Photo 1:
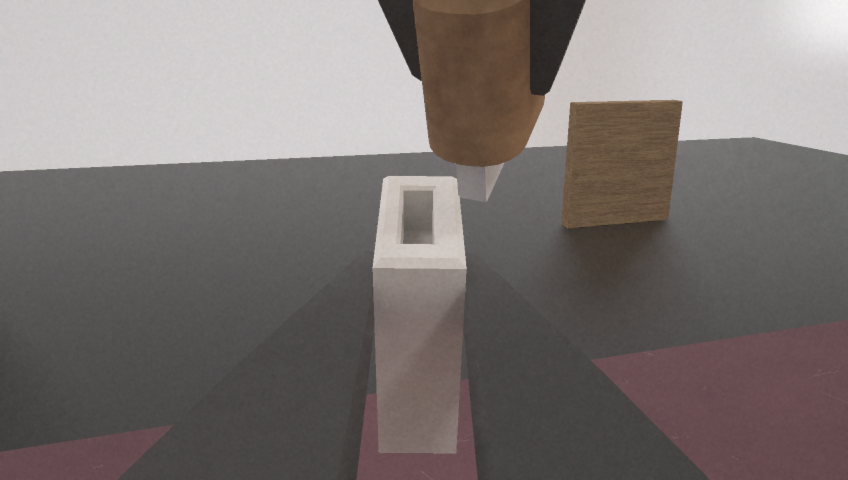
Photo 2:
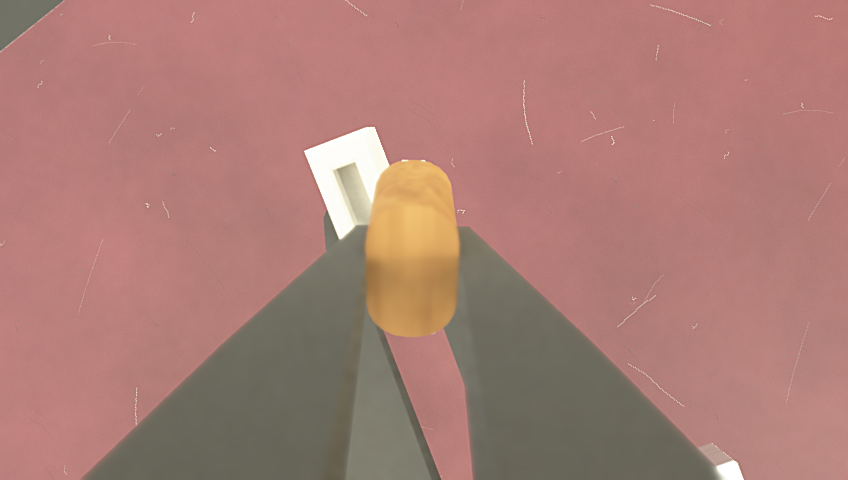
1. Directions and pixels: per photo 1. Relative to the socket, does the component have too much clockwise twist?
Yes.
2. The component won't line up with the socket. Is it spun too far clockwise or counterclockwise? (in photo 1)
It's spun 21.4° too far clockwise.
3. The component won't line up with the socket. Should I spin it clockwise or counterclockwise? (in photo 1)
Spin it 21.4° counterclockwise.
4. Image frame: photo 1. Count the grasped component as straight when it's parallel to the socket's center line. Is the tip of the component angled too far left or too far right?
Too far right
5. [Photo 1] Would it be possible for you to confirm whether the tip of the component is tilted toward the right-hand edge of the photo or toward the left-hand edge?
It is tilted toward the right-hand edge.
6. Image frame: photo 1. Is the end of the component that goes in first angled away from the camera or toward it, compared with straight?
away
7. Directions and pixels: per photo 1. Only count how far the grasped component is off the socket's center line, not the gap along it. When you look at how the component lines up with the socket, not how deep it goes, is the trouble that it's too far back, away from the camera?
No
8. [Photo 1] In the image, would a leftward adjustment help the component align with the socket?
Yes
